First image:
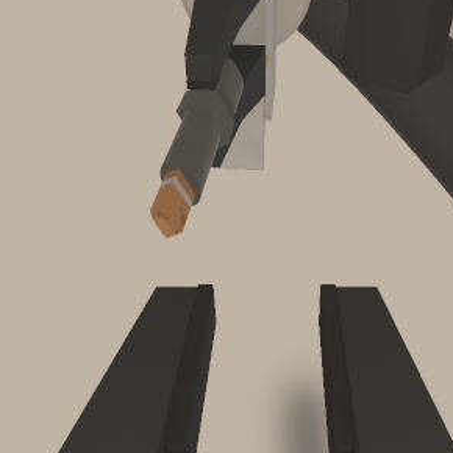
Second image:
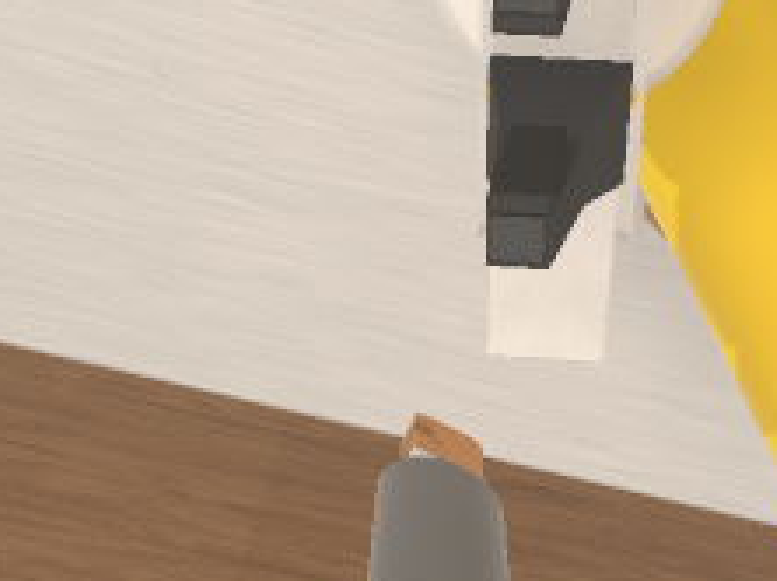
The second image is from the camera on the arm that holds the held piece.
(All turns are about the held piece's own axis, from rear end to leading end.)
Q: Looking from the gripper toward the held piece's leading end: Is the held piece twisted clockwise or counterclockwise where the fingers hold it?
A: Clockwise
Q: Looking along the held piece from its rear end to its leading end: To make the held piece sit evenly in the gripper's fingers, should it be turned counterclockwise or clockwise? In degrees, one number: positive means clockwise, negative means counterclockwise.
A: -27
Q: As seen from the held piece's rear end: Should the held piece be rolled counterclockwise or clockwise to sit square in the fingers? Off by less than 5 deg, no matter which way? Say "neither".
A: Counterclockwise
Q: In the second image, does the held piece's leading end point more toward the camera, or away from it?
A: Away
